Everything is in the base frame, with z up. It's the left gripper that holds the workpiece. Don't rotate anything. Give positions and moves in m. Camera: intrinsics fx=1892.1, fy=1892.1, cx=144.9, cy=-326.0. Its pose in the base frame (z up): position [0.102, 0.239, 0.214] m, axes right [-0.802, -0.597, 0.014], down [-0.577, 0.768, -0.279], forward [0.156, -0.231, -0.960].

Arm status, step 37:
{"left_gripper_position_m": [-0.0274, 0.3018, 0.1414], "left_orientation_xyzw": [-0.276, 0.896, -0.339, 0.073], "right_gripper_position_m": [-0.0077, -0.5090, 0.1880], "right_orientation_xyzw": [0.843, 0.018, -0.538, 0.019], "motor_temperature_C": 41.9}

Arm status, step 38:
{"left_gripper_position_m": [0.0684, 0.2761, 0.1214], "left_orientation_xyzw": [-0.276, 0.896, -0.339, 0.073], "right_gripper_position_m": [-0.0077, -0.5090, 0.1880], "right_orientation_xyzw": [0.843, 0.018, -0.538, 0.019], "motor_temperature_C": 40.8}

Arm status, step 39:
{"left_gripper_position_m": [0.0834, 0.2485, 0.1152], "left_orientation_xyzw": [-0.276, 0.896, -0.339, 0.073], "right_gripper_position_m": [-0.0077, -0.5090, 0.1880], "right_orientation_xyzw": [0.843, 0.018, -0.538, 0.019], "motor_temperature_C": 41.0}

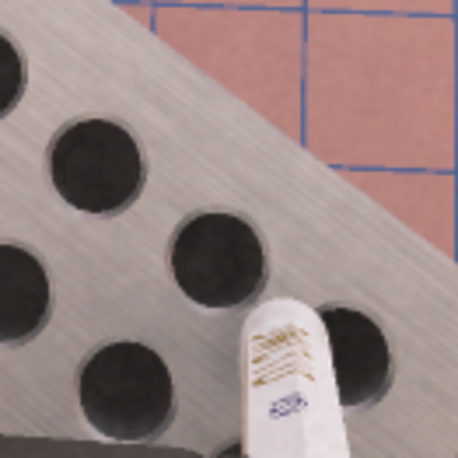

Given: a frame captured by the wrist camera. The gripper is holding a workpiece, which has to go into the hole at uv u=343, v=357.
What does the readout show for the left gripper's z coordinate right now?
0.1152 m
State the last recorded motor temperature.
41.0 C
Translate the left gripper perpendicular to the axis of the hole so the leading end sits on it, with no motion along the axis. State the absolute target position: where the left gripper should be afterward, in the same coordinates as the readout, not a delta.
[0.0777, 0.2464, 0.1152]
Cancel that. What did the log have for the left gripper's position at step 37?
[-0.0274, 0.3018, 0.1414]
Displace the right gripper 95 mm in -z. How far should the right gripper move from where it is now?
[0.0000, 0.0000, -0.0950]
